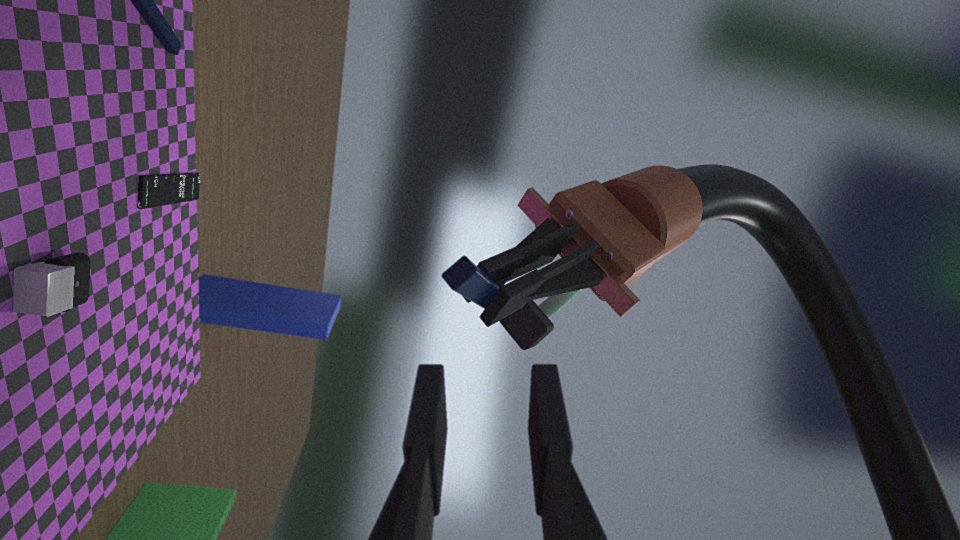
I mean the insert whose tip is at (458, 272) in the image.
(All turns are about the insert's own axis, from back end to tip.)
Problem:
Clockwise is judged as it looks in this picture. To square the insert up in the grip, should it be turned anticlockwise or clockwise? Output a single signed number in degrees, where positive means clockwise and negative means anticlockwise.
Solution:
0
